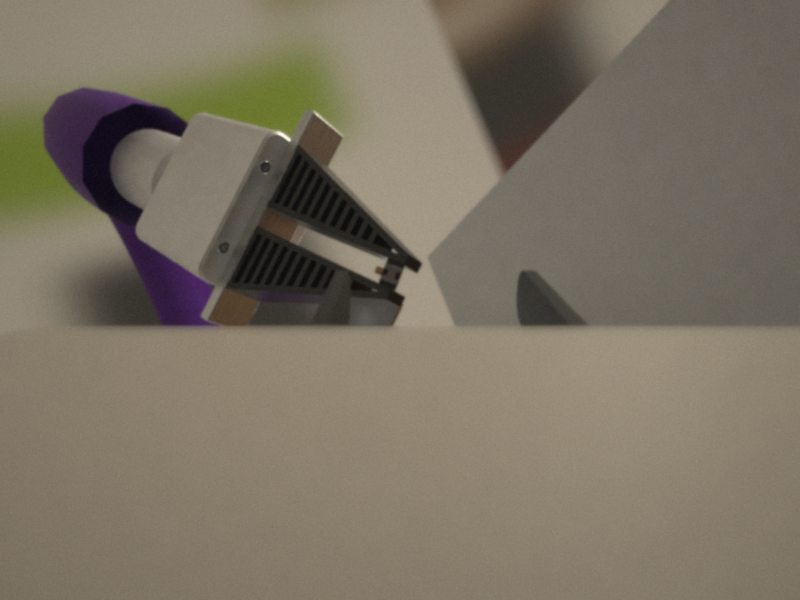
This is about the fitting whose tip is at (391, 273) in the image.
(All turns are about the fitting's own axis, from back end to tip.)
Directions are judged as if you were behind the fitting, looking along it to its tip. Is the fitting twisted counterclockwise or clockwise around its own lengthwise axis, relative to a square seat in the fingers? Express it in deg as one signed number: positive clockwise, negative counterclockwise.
5.9
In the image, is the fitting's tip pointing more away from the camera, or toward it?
Toward
